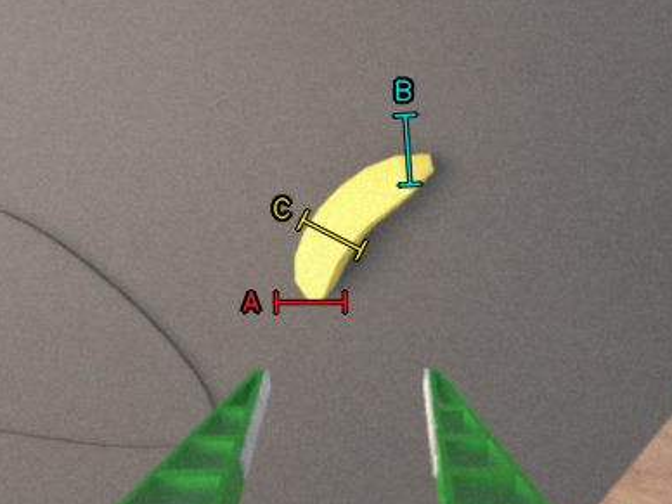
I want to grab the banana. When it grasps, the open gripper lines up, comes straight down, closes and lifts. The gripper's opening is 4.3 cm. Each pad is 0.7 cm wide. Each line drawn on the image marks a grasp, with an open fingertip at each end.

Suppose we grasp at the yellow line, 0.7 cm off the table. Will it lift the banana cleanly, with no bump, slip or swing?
Yes.
